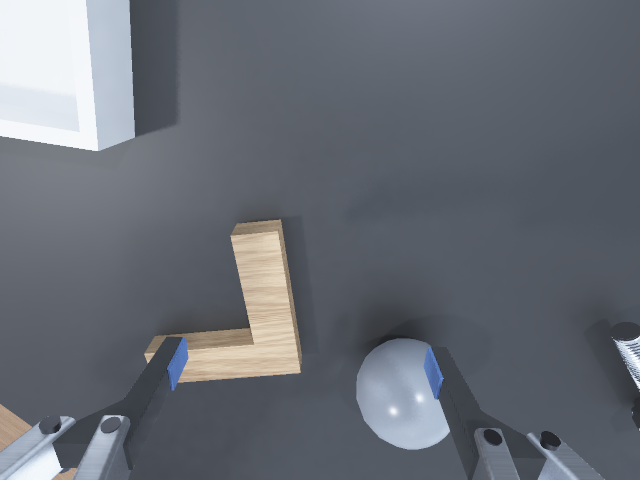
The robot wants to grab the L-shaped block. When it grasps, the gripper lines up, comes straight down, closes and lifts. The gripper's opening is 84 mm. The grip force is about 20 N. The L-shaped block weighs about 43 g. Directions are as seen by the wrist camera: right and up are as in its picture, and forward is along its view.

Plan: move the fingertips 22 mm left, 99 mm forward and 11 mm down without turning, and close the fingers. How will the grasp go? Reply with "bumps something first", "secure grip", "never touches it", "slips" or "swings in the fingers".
secure grip
